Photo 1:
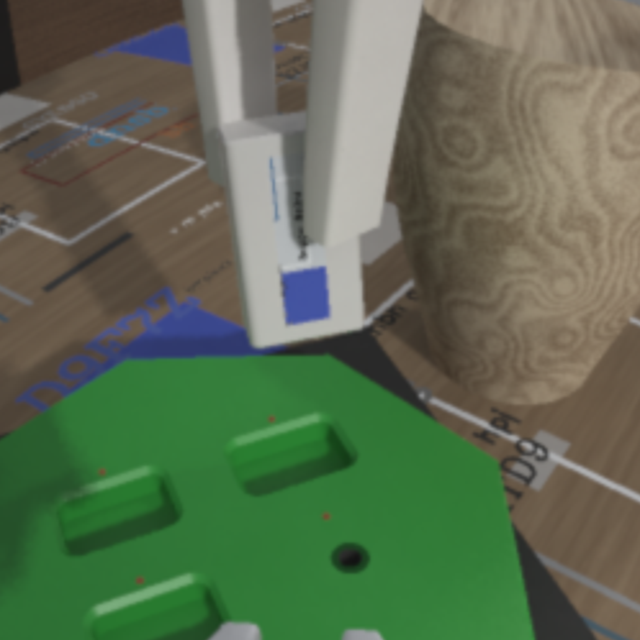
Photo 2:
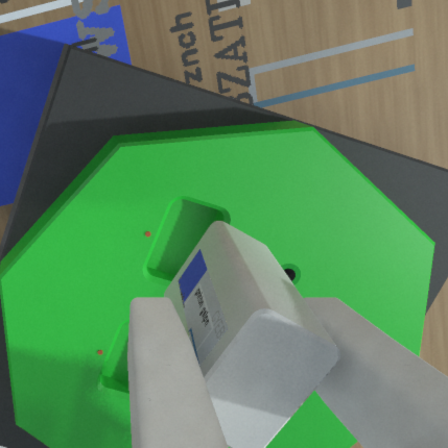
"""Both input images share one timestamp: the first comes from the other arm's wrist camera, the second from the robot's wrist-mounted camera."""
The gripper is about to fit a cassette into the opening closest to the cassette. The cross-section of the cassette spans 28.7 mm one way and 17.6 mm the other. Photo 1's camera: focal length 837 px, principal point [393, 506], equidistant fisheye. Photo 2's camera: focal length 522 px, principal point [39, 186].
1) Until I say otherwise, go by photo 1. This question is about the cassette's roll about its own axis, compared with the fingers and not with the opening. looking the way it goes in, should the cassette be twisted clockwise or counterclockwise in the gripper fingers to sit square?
counterclockwise
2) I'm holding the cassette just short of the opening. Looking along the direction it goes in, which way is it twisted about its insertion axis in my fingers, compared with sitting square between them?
Clockwise
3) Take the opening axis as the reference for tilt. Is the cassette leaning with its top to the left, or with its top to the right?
Top to the left
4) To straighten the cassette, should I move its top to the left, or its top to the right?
Top to the right
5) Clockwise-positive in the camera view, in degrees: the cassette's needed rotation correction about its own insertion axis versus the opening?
-10°
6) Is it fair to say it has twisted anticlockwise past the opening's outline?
No
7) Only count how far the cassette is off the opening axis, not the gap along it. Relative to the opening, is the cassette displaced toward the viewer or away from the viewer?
Away from the viewer
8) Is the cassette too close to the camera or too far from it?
Too far
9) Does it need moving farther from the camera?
No.
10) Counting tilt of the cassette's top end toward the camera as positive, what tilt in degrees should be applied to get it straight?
9°
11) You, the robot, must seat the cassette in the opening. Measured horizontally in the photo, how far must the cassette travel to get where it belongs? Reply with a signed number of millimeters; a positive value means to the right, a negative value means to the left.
-4 mm
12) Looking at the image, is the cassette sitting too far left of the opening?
No
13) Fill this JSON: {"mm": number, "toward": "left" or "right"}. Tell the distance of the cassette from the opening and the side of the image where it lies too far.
{"mm": 4, "toward": "right"}
